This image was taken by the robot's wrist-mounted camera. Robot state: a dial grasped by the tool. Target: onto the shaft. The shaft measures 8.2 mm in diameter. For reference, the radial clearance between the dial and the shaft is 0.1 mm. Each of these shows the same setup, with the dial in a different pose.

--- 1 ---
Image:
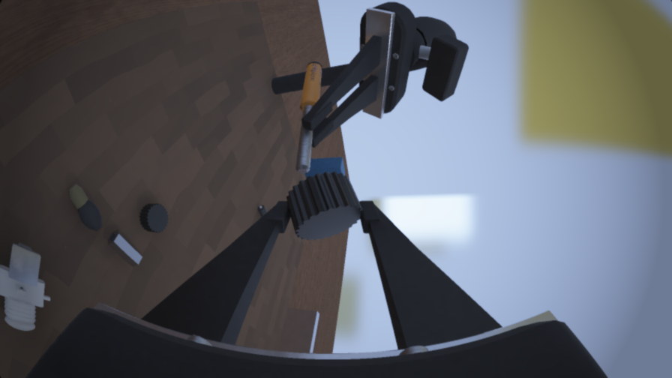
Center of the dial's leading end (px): (318, 192)
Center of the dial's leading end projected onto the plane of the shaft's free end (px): (319, 168)

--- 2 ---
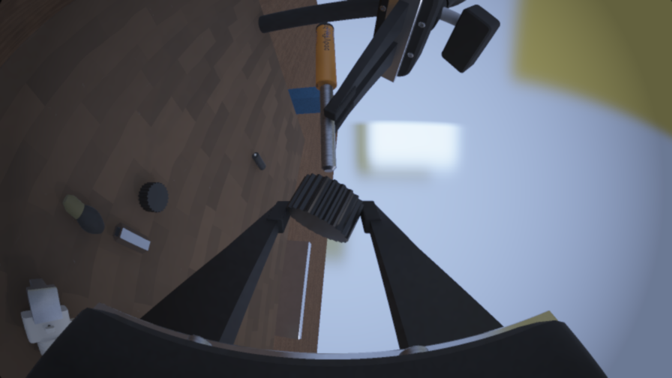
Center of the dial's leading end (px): (333, 194)
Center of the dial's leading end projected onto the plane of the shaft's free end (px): (332, 170)

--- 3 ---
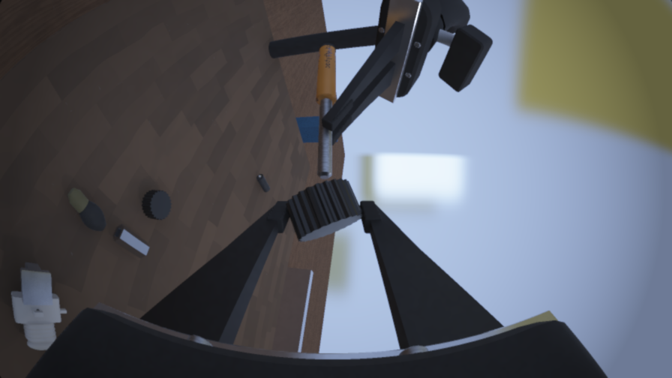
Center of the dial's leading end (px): (317, 194)
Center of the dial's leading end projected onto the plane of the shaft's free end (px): (318, 173)

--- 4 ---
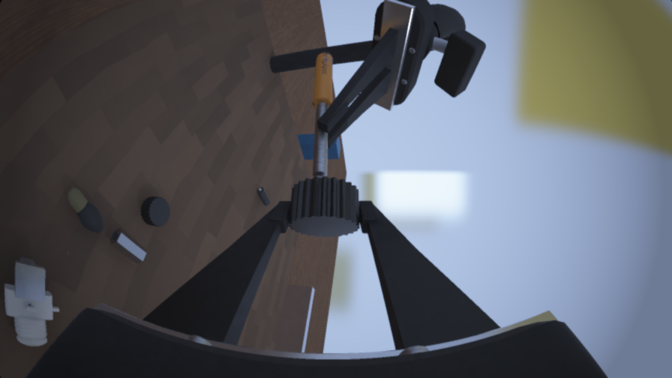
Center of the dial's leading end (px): (325, 192)
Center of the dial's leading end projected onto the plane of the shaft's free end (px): (325, 174)

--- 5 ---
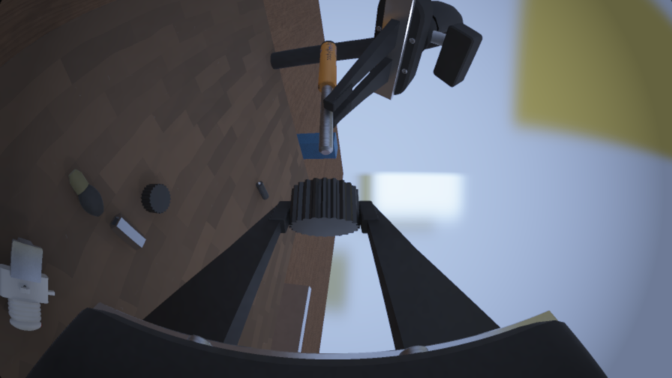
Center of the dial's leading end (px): (324, 192)
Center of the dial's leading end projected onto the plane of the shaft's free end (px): (325, 152)
